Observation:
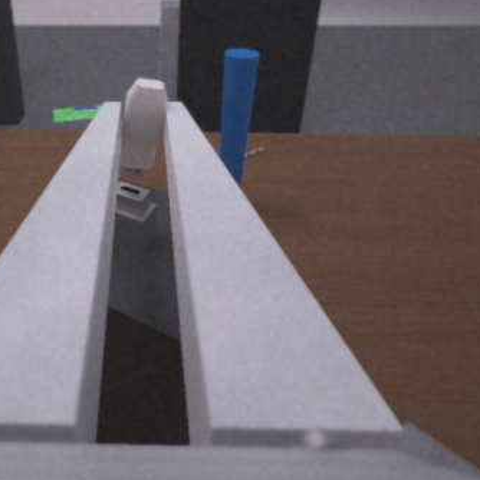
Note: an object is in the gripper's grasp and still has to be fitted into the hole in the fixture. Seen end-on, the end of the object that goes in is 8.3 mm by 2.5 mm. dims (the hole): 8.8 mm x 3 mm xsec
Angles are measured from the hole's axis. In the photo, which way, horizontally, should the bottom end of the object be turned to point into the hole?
Right
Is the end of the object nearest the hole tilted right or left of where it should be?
left
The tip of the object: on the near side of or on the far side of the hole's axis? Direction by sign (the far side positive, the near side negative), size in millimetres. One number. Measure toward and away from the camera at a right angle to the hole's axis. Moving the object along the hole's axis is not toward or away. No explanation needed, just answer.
+4.2
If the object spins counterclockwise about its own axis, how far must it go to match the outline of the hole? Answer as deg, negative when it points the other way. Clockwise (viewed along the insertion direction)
-27
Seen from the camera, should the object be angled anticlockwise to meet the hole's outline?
No
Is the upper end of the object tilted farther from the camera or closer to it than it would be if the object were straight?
closer
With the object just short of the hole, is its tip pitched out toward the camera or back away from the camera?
Back away from the camera
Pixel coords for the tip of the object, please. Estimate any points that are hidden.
(132, 173)
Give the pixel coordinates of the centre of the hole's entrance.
(130, 190)
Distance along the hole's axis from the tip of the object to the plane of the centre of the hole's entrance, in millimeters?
5.0 mm
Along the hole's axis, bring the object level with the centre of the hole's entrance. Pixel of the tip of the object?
(132, 184)
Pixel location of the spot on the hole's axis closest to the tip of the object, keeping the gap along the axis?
(130, 179)
